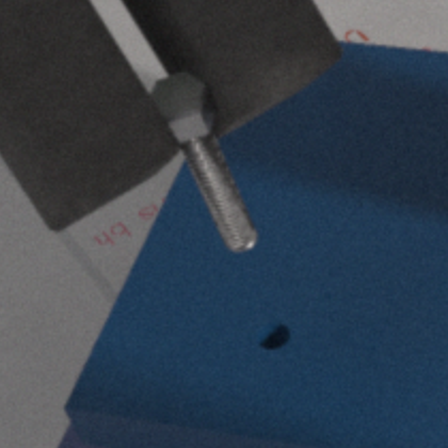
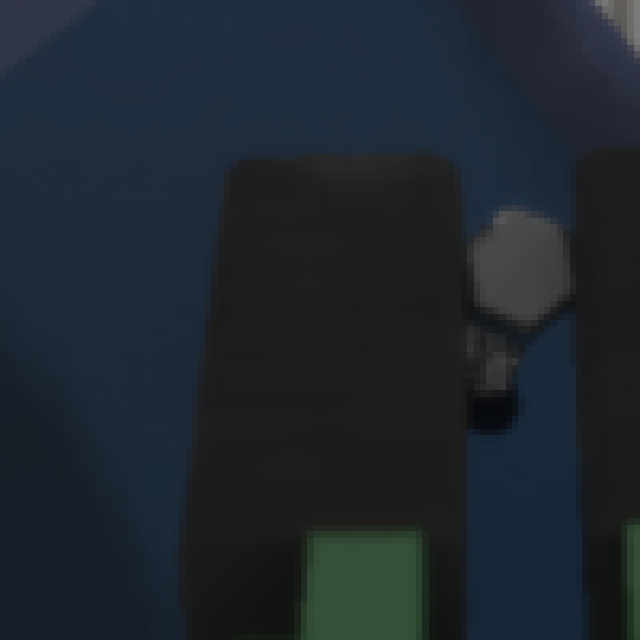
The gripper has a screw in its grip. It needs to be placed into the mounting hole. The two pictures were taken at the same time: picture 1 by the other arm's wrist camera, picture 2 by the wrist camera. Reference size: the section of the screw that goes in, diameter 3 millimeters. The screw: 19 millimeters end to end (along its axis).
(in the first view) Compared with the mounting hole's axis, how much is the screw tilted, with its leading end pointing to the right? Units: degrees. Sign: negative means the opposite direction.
4
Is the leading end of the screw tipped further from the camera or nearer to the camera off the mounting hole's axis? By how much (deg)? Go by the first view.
Further, 5°
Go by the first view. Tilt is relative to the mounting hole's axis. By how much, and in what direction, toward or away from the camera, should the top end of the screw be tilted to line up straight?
5° away from the camera
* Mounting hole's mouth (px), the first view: (273, 336)
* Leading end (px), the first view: (240, 238)
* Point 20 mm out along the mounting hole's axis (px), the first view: (224, 187)
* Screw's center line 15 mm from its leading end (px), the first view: (190, 127)
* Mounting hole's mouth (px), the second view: (489, 403)
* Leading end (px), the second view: (487, 362)
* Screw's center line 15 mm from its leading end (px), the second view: (513, 290)
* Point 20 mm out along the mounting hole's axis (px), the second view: (484, 344)
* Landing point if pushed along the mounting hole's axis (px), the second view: (490, 401)
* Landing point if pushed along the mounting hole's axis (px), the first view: (273, 337)
